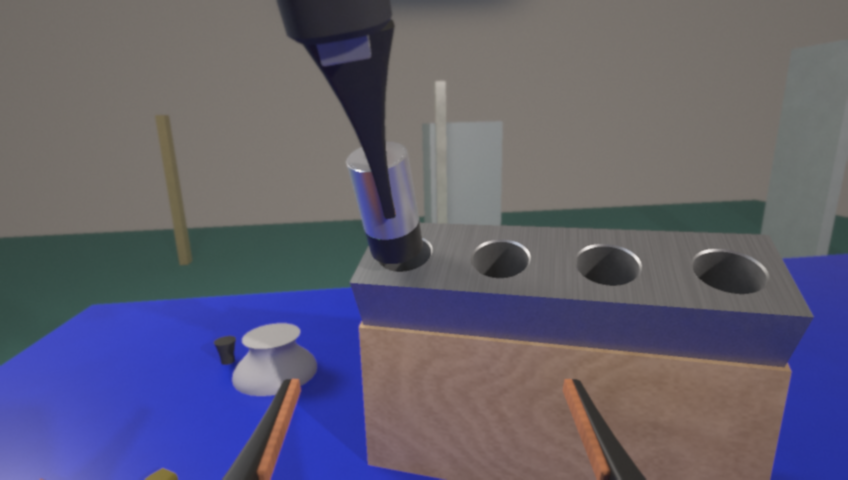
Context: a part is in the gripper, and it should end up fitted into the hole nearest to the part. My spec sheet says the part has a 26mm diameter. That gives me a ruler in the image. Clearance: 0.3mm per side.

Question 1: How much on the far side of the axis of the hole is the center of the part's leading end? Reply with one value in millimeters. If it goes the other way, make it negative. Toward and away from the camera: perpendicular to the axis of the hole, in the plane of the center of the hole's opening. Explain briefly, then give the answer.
Leading end at (396, 247), hole at (404, 252)
Gap along the axis ≈ 7.3 mm
Pushed straight in, it lands at (399, 258)
Its miss has a component of 4.2 px towards the camera
Scale that way ≈ 1.26 px/mm
Offset = 4.2 / 1.26 = 3.3 mm
Answer: -3.3
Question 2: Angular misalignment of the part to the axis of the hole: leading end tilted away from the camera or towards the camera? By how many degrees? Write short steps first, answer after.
If it were straight, the part would be seen about 52° from end-on
It's seen about 52° from end-on
Its back end leans 52 - 52 = 0°
Answer: 0°
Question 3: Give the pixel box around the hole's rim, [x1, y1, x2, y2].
[378, 236, 430, 270]
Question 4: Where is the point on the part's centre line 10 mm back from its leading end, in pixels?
(393, 230)
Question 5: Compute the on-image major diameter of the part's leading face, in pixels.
53
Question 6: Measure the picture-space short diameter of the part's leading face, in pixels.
33
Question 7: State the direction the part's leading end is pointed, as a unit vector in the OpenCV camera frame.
[0.13, 0.78, 0.61]
